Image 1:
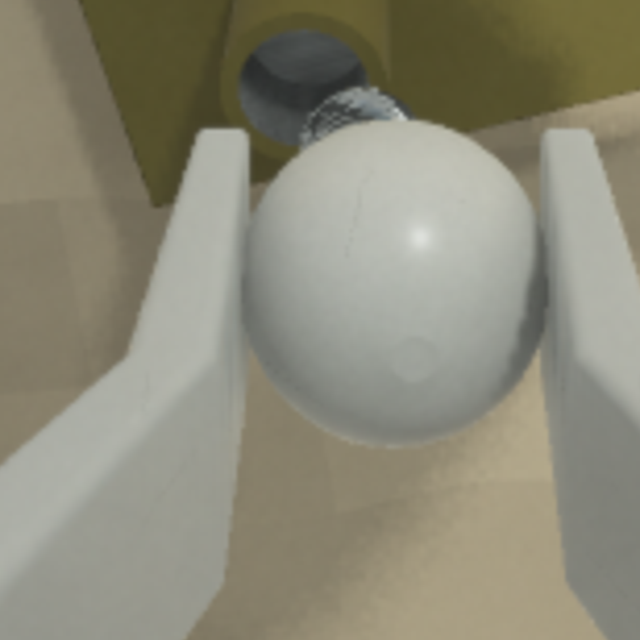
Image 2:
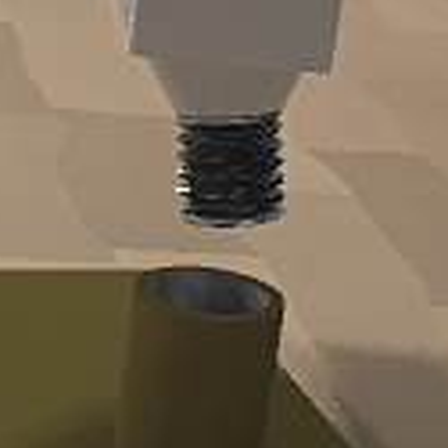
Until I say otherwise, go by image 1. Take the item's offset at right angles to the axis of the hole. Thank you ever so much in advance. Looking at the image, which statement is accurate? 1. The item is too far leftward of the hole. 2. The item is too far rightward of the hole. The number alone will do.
2
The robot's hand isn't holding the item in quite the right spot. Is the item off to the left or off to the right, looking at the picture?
It's off to the right.
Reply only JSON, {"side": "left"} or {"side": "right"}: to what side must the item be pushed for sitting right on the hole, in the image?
{"side": "left"}
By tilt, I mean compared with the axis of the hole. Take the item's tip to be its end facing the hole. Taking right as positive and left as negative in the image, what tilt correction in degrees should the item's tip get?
6.4°
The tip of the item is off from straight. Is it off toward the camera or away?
away
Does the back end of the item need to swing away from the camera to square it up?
Yes
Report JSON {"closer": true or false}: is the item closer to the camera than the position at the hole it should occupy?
{"closer": false}
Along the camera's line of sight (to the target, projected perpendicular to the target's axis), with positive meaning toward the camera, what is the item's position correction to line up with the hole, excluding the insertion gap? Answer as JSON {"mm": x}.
{"mm": 1}
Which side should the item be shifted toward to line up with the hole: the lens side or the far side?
the lens side
